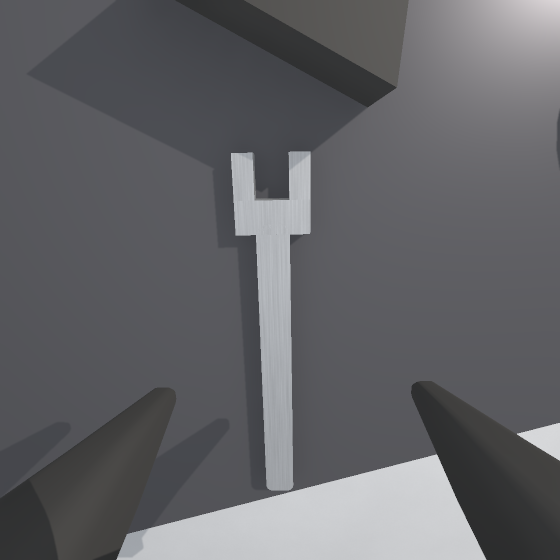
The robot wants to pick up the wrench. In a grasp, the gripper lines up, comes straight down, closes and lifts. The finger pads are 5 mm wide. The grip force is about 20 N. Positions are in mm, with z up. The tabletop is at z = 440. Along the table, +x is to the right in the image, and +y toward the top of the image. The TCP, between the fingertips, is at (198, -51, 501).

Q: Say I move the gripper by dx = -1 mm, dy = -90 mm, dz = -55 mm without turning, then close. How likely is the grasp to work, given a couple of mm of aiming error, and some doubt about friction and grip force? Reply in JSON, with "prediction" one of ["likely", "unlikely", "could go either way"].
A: {"prediction": "could go either way"}

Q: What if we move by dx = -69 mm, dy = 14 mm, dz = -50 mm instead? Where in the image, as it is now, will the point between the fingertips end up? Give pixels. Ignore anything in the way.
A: (117, 284)

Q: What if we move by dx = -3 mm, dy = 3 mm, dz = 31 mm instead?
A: (280, 476)

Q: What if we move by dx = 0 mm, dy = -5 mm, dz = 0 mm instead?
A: (292, 409)

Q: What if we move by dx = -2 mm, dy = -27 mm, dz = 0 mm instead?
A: (286, 470)
